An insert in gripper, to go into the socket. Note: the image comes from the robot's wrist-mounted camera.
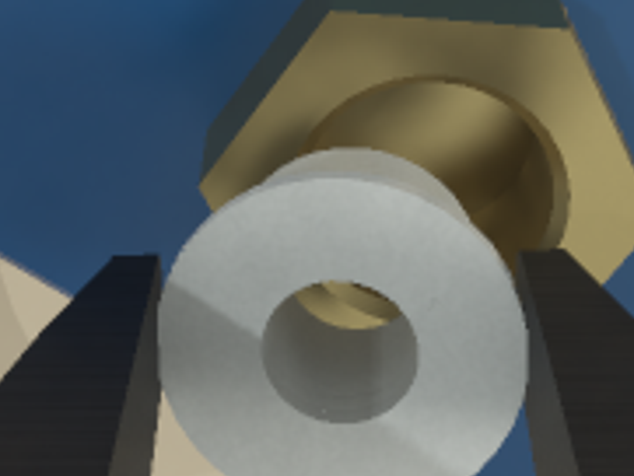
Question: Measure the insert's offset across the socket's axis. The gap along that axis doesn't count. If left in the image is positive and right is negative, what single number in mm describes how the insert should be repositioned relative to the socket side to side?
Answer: -9 mm
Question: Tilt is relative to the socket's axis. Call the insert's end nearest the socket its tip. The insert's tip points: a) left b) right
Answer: b
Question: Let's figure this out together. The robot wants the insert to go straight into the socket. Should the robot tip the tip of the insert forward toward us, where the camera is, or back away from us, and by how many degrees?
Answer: Forward toward us, 6 degrees.
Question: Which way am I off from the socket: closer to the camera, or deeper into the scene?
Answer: Deeper into the scene.
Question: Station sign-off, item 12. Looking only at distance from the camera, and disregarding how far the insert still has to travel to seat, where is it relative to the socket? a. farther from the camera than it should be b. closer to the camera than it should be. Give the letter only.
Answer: a
